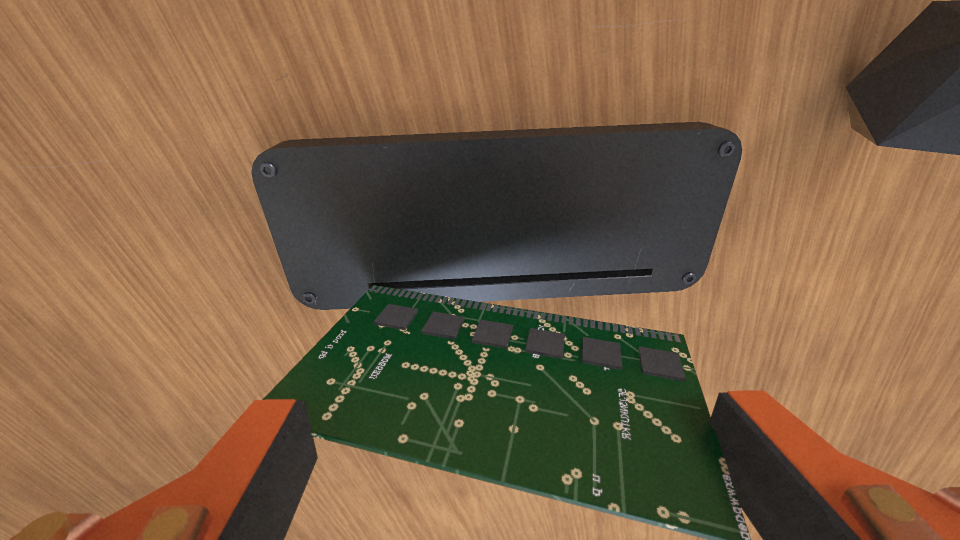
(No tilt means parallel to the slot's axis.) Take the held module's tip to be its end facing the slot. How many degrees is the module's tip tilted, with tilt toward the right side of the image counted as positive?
16°

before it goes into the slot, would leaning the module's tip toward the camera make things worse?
no

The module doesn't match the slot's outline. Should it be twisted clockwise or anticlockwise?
anticlockwise

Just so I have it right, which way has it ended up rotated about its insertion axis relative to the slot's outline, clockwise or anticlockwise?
Clockwise

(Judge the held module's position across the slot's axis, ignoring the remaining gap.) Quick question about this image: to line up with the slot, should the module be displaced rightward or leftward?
It should be displaced rightward.

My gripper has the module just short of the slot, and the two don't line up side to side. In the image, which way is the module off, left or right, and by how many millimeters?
Left, 0.9 mm

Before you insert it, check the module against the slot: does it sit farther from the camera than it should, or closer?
Farther

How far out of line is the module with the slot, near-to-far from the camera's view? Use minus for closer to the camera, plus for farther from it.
+1.2 mm
